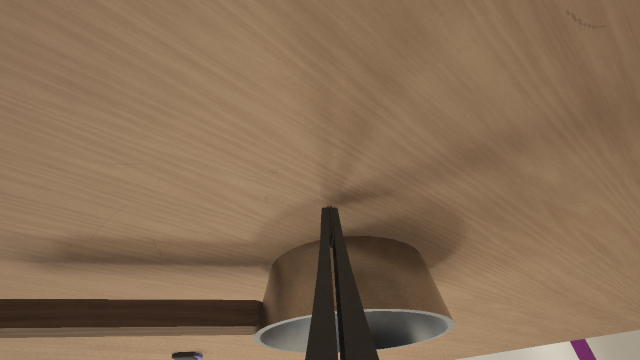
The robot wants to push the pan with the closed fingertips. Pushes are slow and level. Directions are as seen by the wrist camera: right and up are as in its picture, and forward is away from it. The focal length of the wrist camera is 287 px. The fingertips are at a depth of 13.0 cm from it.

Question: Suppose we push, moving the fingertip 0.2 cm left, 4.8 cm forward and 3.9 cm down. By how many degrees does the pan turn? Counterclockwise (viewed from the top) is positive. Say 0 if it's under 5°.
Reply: 0

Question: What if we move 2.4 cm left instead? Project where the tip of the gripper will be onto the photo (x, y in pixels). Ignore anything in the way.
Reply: (276, 212)

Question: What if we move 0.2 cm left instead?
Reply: (324, 212)
